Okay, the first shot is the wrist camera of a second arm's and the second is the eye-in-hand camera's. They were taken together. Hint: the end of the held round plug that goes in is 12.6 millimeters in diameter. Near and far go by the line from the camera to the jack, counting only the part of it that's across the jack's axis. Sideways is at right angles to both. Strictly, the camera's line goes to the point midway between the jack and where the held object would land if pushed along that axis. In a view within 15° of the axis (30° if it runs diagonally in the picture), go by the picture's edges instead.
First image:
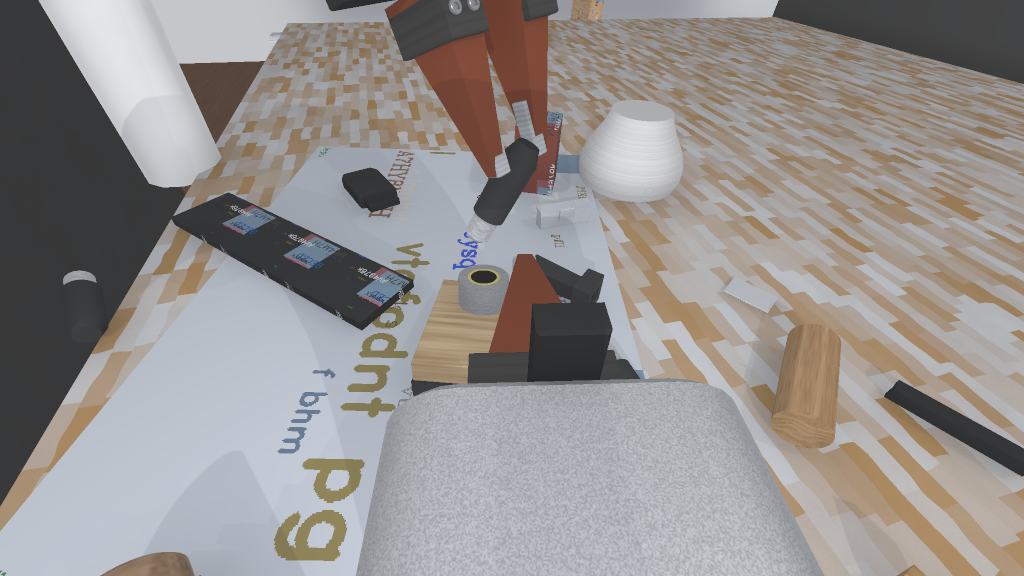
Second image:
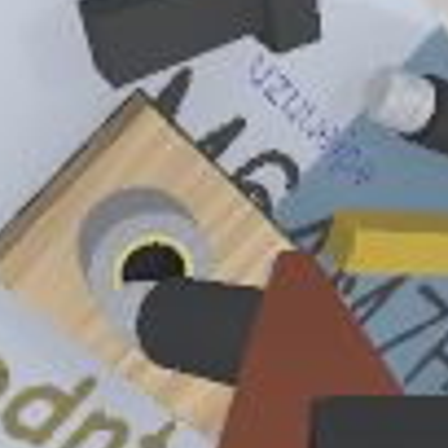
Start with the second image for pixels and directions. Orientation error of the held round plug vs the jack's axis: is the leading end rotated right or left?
left
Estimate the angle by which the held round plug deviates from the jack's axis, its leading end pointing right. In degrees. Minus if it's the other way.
-26
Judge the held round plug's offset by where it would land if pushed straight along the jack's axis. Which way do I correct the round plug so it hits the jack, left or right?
right
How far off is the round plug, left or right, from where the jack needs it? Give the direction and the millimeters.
7.0 mm left
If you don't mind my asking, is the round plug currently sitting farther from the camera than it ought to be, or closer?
closer
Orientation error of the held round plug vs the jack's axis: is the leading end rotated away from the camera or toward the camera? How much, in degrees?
7° away
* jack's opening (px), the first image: [483, 276]
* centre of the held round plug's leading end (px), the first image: [475, 237]
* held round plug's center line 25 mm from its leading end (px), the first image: [499, 196]
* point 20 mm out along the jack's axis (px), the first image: [484, 241]
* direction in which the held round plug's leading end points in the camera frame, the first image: [-0.48, 0.69, 0.53]
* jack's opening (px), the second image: [153, 273]
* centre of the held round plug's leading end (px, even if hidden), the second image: [132, 313]
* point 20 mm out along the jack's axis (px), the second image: [178, 317]
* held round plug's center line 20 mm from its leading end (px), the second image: [197, 327]
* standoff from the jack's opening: 18.9 mm
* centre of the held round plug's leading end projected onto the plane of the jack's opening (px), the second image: [113, 271]
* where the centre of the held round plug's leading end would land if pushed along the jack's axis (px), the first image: [475, 269]
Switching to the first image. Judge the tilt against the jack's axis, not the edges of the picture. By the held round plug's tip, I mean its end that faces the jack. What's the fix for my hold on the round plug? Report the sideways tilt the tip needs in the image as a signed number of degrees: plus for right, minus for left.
26°
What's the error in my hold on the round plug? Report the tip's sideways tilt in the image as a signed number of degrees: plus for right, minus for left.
-26°
